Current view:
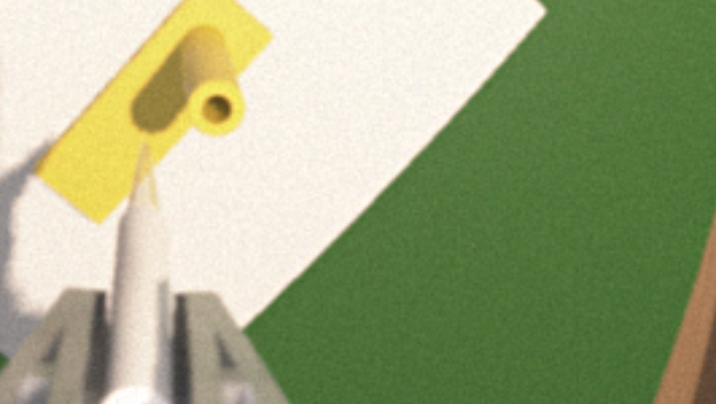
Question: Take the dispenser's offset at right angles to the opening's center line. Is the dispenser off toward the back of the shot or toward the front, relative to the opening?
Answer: Toward the front
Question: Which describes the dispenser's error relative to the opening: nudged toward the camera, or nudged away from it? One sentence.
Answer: It's nudged toward the camera.
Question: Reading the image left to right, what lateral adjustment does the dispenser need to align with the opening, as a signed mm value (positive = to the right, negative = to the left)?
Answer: +14.3 mm
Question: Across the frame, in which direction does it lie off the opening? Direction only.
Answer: left
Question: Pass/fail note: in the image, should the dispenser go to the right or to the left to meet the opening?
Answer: To the right
